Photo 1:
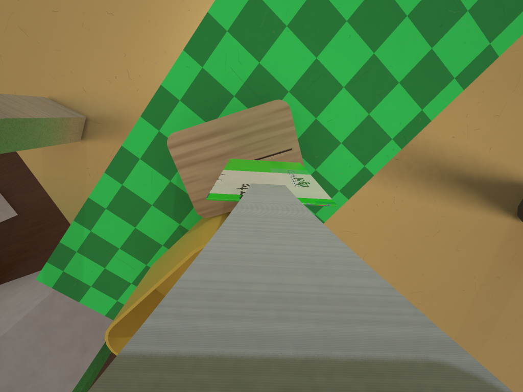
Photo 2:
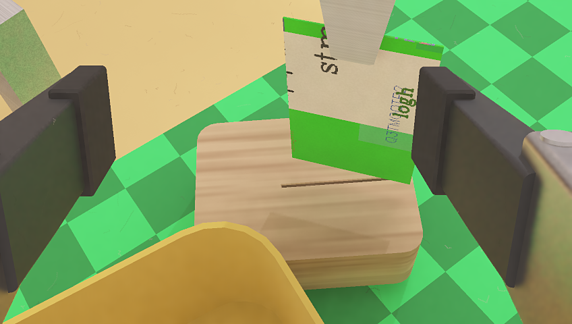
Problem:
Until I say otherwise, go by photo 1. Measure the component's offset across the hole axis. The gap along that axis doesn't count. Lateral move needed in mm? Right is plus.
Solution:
-4.3 mm

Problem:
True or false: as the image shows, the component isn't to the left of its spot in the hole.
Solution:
True

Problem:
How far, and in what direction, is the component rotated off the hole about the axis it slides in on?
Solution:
20 degrees clockwise
